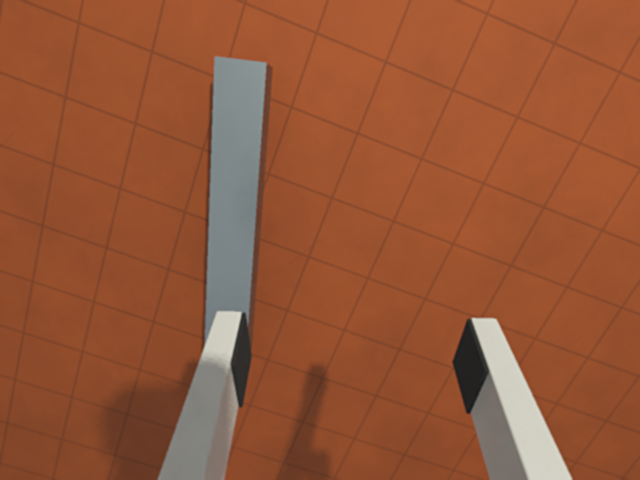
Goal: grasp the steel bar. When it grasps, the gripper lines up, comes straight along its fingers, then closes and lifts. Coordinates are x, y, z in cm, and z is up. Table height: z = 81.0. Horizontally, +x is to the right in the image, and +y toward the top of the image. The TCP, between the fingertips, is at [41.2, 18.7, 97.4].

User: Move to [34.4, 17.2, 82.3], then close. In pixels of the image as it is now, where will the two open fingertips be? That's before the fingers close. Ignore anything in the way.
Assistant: [189, 235] and [283, 237]

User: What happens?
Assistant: It's held firmly, and lifts cleanly.

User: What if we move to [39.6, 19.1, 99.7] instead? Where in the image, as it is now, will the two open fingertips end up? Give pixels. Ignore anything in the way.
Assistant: [164, 369] and [422, 376]

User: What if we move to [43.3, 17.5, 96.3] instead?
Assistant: [320, 349] and [508, 354]

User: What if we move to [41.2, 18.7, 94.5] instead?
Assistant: [263, 293] and [434, 297]

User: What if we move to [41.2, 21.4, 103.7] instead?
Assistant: [152, 405] and [630, 419]
